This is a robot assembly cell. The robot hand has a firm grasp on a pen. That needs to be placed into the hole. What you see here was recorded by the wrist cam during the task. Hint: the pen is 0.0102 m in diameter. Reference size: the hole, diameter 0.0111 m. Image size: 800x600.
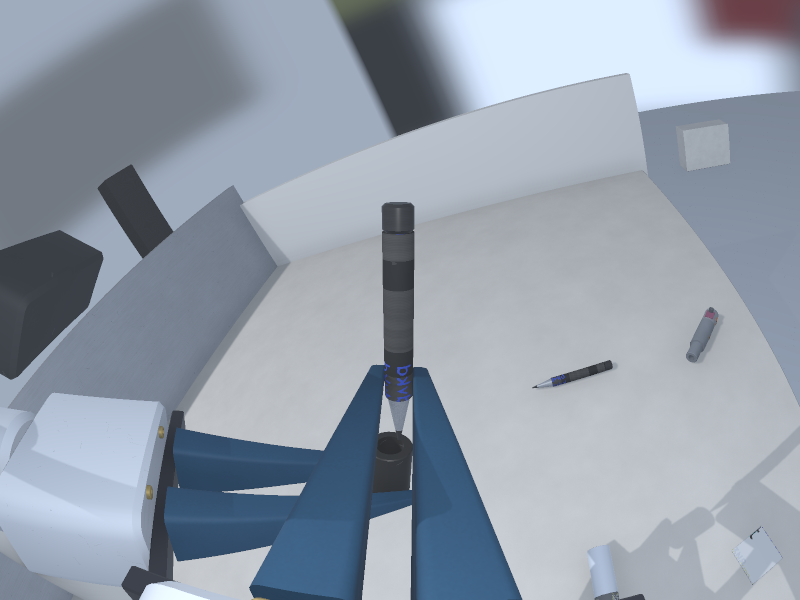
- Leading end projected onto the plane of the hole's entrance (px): [398, 443]
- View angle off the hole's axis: 48.9°
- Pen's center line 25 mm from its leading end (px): [398, 387]
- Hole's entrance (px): [389, 445]
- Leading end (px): [399, 439]
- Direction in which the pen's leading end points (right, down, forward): [0.00, 0.94, 0.33]
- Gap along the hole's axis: 3 mm
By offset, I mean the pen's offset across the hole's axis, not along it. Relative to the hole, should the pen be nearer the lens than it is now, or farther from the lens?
Nearer
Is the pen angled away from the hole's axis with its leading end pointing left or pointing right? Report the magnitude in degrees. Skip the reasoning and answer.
2.2° right
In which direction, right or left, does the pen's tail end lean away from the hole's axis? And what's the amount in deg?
2.2° left
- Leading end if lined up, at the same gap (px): [390, 440]
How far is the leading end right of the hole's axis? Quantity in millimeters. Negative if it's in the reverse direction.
4
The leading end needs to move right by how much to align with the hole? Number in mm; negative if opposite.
-4
